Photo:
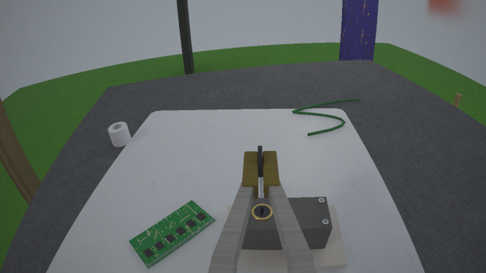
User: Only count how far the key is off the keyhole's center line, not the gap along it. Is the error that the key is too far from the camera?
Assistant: No

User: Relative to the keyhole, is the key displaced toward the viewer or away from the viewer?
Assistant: Toward the viewer

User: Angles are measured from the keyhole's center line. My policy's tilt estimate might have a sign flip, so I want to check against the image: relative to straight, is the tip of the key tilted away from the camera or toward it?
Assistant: The tip is tilted toward the camera.

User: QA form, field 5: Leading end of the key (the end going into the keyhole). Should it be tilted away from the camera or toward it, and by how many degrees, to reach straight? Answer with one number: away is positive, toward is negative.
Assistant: 6°

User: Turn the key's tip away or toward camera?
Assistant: away
